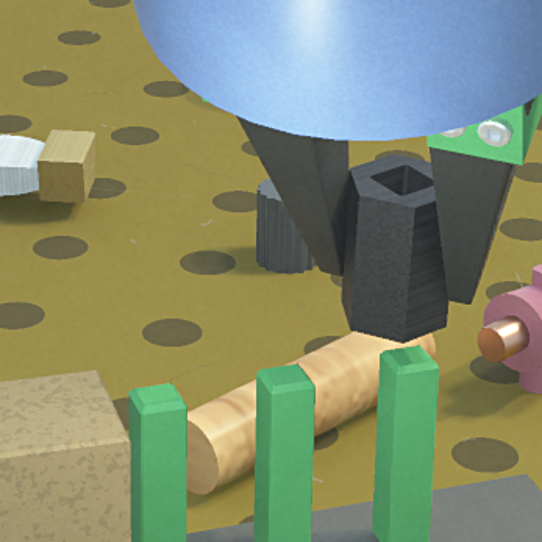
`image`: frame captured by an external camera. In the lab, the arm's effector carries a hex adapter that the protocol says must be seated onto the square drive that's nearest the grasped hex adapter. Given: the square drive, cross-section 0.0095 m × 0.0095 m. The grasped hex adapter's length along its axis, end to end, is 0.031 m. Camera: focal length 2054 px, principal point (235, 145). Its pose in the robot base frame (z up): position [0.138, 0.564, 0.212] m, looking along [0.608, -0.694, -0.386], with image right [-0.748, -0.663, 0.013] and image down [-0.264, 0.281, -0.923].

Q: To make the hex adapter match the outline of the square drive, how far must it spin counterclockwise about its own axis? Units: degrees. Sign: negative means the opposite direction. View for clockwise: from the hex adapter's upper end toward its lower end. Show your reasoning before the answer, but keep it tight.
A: Across its lower end, its midline runs from (352, 330) to (432, 299)
Matched to the square drive, that would run from (344, 322) to (441, 307)
So it's rolled about 18° counterclockwise
So: -18
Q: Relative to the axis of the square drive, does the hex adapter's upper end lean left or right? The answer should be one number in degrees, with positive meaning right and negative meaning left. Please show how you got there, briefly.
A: Lower end at (393, 314)
30 mm back along its center line: (403, 183)
If it were straight, that would be at (399, 178)
The difference has a component of 4.2 px right
At about 5.12 px/mm, that's 4.2 / 5.12 = 0.8 mm
Its upper end leans asin(0.8 / 30) = 2° that way, so its lower end points left
So: 2
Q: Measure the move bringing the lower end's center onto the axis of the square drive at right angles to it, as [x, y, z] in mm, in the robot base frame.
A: [-4.0, -0.8, 0.0]
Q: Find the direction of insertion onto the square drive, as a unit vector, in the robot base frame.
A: [0.00, 0.00, -1.00]
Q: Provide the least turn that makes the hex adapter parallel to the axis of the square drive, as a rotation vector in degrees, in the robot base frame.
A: [2, 4, 0]
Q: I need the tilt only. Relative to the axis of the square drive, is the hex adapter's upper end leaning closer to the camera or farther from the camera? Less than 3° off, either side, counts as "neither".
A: closer
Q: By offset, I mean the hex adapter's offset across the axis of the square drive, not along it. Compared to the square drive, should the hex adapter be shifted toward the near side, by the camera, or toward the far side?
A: Toward the near side, 1.7 mm.
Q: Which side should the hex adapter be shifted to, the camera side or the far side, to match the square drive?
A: The camera side, 1.7 mm.
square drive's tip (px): (409, 355)
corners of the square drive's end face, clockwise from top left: (384, 349), (419, 344), (435, 361), (399, 367)
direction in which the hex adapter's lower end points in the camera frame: [-0.03, 0.89, 0.45]
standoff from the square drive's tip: 8.2 mm
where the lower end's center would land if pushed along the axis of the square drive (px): (391, 350)
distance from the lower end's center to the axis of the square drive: 4.1 mm
